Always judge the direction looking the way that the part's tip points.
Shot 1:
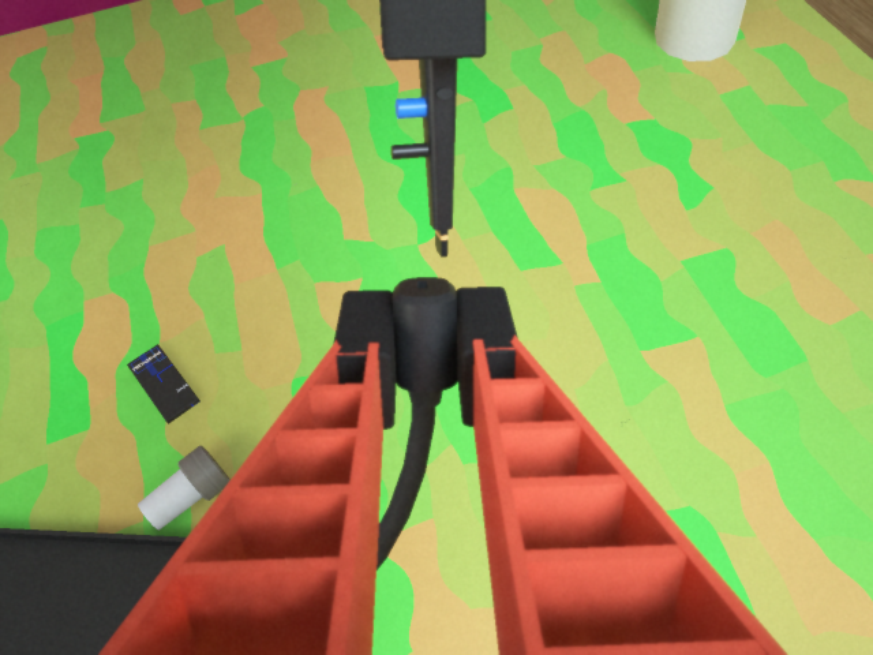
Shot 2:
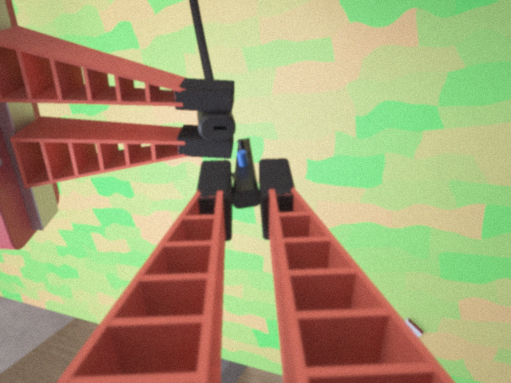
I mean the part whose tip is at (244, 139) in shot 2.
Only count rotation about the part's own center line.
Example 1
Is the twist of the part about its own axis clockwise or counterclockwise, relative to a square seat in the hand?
counterclockwise
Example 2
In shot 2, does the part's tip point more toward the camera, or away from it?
away
